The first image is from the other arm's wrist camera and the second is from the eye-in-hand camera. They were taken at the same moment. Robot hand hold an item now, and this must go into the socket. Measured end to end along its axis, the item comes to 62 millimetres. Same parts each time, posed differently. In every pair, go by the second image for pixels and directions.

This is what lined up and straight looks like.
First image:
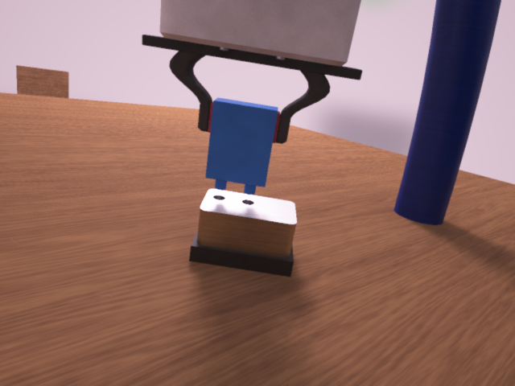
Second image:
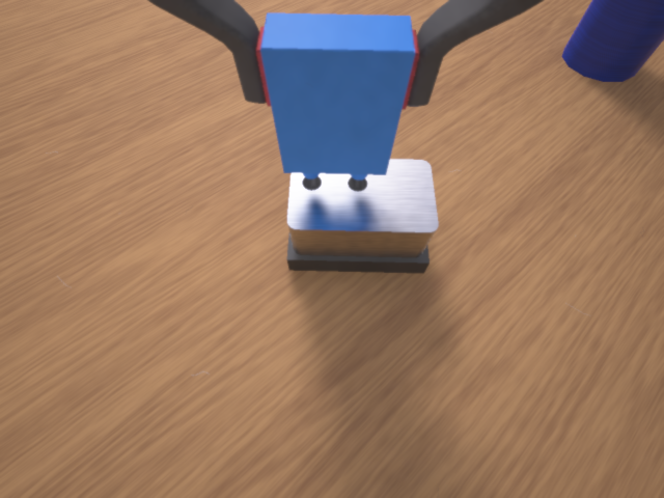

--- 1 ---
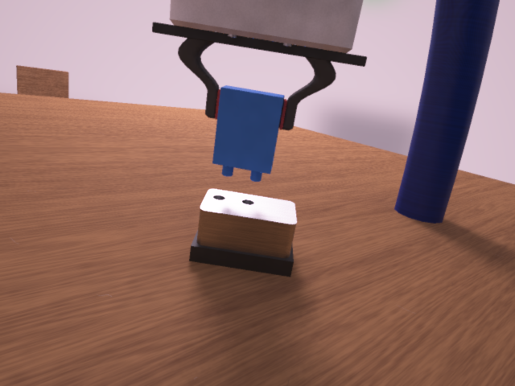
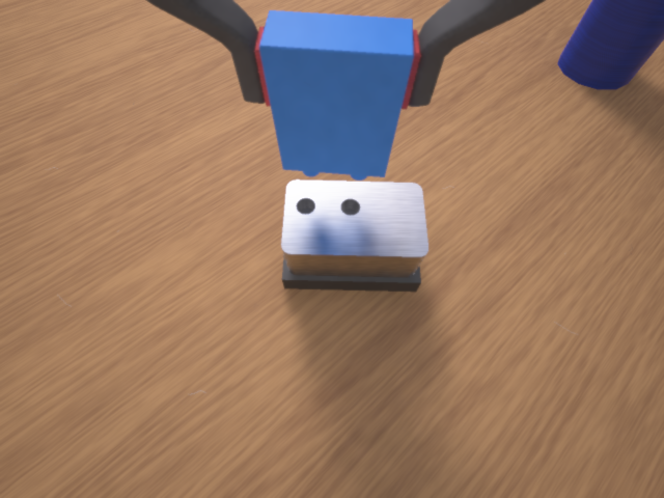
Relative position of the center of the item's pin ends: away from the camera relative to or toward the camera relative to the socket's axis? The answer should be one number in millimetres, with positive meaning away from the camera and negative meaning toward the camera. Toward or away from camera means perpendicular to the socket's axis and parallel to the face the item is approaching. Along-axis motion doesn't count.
8.6
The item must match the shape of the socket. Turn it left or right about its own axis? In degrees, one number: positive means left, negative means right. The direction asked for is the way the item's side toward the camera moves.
-3.8
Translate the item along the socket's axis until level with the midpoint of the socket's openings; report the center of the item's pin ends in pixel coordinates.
[334, 191]
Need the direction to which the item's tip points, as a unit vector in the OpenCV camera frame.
[-0.01, 0.42, 0.91]

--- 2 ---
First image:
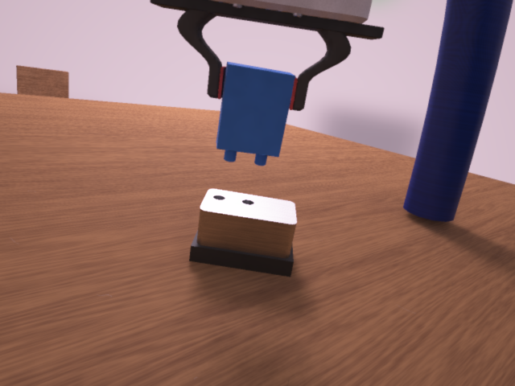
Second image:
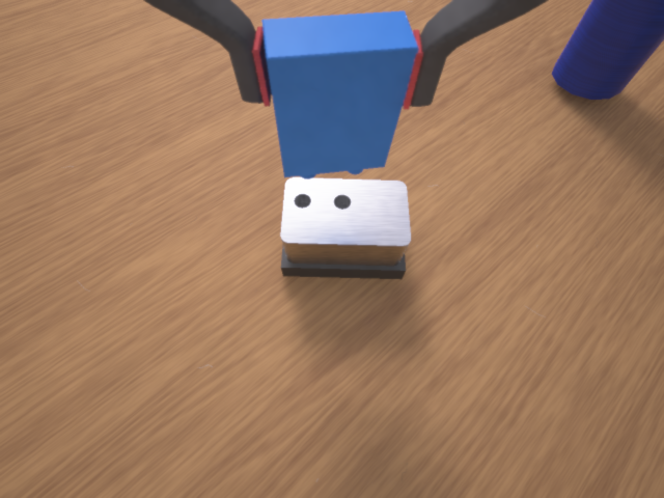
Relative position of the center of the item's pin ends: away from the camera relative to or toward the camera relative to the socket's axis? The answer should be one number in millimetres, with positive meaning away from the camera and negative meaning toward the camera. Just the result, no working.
-3.8
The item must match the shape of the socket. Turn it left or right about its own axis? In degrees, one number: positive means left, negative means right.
10.3
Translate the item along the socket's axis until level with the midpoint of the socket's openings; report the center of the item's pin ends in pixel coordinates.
[330, 207]
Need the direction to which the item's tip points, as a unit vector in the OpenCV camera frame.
[-0.04, 0.40, 0.92]

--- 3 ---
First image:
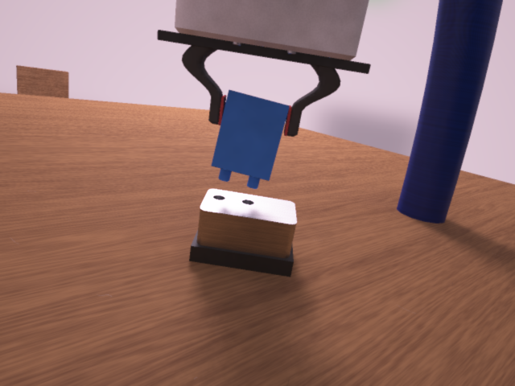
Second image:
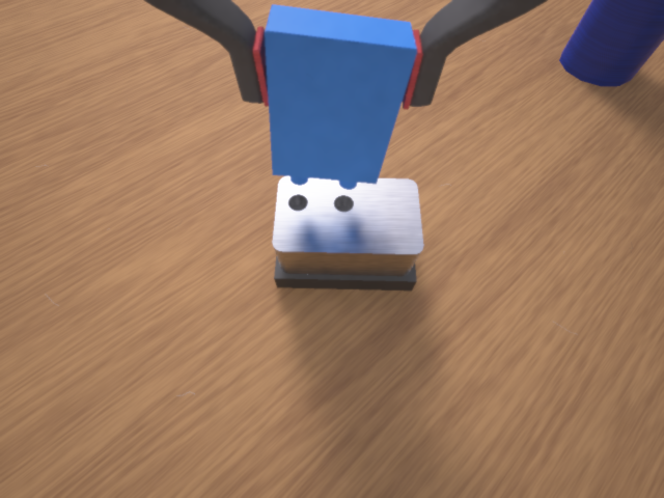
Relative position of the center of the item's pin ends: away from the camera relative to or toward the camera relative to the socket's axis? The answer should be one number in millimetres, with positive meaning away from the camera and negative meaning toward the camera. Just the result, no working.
3.3
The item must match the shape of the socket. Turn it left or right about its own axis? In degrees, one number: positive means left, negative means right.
0.0
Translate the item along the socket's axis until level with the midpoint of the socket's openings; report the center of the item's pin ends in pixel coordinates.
[324, 196]
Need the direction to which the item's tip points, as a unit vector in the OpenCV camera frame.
[-0.11, 0.54, 0.83]

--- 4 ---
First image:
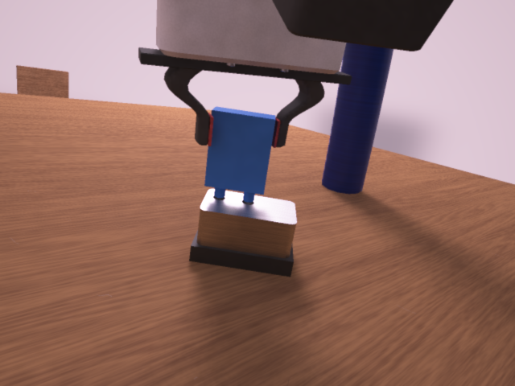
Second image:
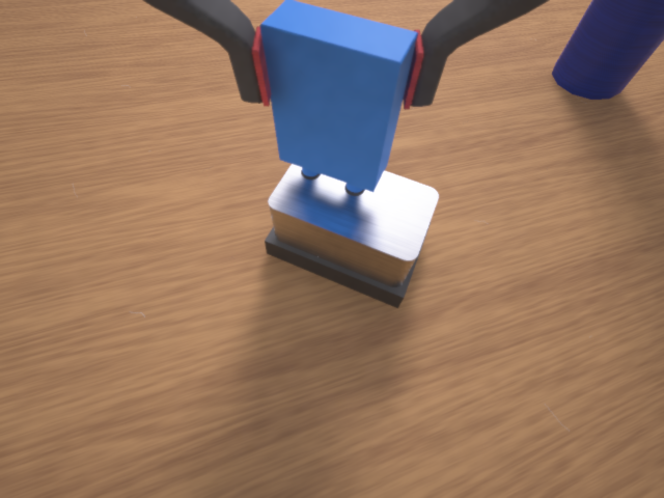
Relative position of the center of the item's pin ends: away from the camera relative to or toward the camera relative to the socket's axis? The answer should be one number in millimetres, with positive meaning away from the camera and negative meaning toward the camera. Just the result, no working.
-0.1
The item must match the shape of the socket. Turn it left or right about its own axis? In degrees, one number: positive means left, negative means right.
0.0
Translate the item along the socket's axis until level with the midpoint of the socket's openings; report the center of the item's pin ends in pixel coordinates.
[332, 180]
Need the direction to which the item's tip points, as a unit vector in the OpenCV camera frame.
[-0.03, 0.50, 0.87]

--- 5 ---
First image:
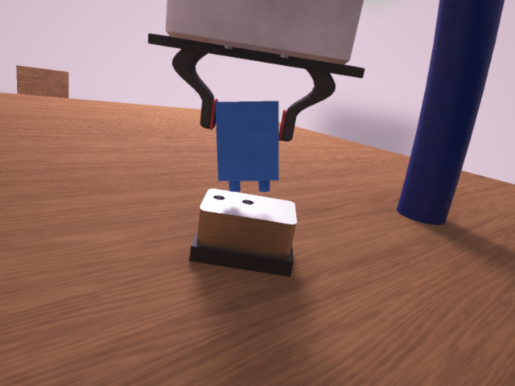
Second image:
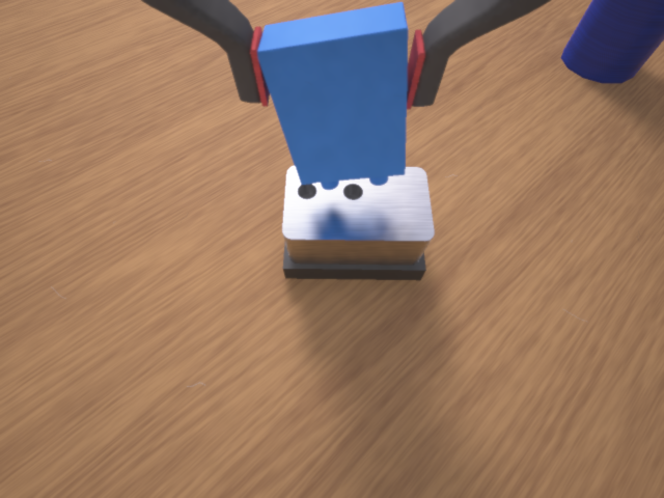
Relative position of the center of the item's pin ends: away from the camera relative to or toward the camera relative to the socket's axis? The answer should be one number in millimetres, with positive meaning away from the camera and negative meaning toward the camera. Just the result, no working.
-1.1
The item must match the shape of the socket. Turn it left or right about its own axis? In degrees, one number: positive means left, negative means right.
-0.6
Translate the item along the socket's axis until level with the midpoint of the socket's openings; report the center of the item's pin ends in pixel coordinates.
[353, 194]
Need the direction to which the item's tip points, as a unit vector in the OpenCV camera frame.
[0.16, 0.55, 0.82]
